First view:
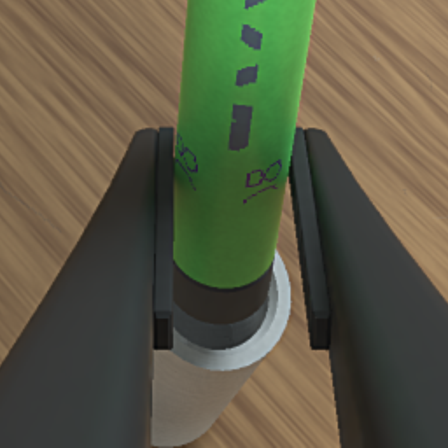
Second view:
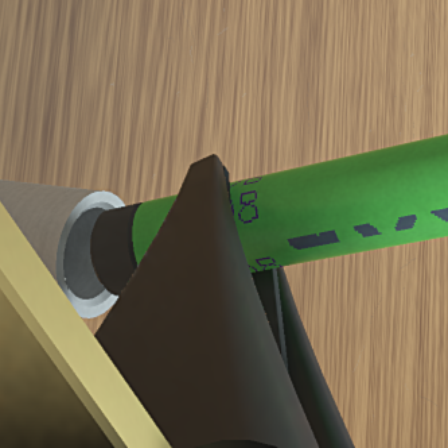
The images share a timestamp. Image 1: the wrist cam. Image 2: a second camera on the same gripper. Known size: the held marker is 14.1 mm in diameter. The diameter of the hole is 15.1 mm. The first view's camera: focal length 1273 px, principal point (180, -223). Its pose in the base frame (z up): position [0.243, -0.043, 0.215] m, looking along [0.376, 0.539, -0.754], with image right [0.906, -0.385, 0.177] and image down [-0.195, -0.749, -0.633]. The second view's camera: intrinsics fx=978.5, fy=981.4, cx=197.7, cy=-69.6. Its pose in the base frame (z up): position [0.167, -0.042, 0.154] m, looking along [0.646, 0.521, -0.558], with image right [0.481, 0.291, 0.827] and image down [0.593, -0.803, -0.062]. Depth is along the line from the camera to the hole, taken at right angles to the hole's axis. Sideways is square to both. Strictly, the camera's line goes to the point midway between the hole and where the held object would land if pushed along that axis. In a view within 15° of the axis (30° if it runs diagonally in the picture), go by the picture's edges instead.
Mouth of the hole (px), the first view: (216, 288)
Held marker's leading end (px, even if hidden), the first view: (217, 280)
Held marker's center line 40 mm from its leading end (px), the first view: (242, 72)
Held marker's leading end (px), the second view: (109, 253)
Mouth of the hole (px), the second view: (97, 253)
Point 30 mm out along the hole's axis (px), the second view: (247, 277)
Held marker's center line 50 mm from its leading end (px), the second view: (391, 196)
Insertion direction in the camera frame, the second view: [-0.83, 0.06, 0.56]
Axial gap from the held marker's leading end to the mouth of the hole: 3 mm
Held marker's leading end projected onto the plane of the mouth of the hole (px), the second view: (96, 251)
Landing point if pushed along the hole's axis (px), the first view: (212, 288)
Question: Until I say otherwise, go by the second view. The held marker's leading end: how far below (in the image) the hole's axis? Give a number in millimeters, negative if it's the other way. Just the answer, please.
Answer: 0
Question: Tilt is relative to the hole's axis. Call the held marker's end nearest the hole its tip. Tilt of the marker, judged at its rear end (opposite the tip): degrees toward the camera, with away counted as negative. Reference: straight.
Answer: -5°
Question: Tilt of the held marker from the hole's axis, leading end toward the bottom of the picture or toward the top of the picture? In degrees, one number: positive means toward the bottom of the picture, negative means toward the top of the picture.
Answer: 16
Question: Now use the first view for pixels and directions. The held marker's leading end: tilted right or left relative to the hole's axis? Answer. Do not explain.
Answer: Right
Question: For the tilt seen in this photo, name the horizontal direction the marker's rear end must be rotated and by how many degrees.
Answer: Right, 14°
